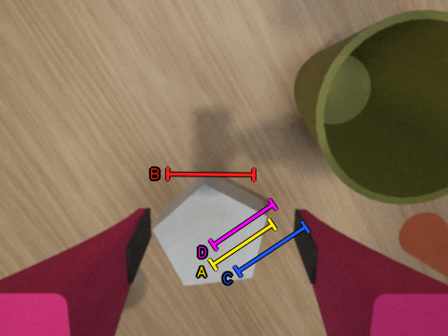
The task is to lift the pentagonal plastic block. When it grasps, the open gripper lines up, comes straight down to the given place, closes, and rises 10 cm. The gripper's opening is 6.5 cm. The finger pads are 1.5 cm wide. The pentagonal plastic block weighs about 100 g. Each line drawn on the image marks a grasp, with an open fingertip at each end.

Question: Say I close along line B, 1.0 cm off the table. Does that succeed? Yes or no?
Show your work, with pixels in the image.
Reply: Open fingertips: (167, 174) and (253, 174)
Way in: clear.
The fingers overlap it by 1.5 cm from their tips.
They meet a corner or a slope.
That's too steep for friction to hold.
Answer: No
